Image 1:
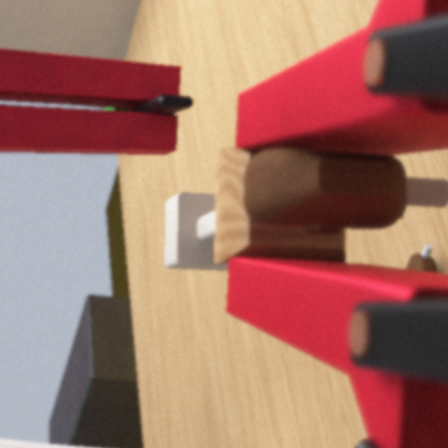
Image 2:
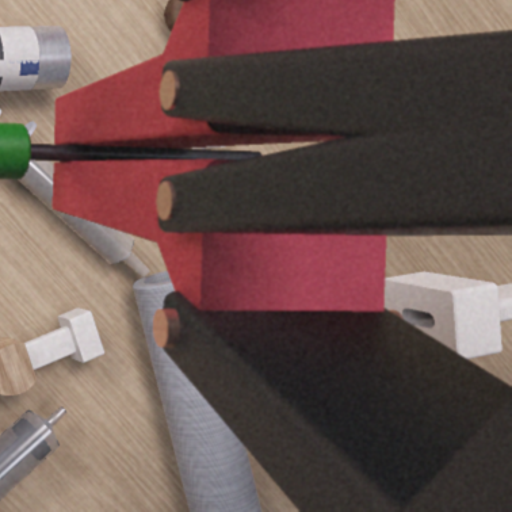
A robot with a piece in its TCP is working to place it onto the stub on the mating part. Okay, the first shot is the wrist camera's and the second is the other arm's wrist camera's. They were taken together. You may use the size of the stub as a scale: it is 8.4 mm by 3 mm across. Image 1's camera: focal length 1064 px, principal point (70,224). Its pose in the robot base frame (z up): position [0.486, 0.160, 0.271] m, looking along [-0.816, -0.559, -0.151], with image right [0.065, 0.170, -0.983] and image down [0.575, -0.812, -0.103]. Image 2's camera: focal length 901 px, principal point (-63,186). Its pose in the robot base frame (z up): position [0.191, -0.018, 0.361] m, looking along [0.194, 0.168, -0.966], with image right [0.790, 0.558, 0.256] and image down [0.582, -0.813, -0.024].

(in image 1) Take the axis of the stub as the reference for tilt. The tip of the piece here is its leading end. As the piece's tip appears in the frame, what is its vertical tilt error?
Tip tilted down
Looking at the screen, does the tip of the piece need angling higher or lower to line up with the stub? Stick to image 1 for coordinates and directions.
Higher
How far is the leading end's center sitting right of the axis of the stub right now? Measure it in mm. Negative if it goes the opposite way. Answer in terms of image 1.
-1.9
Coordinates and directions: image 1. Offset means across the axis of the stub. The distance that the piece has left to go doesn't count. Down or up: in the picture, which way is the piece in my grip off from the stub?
down
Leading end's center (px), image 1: (212,236)
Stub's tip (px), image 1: (176,101)
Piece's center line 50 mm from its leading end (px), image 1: (301,199)
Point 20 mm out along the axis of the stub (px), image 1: (198,91)
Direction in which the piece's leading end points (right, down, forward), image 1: [-0.14, 0.12, 0.98]
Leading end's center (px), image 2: (418,318)
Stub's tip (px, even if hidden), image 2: (252,159)
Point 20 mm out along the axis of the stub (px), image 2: (344,161)
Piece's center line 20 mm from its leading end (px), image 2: (500,303)
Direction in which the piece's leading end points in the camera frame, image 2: [-0.96, 0.12, -0.24]
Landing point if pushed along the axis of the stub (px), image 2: (248,320)
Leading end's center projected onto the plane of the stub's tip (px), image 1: (168,231)
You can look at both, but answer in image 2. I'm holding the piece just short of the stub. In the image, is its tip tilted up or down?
Down
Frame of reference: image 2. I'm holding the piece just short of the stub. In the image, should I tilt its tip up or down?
Up
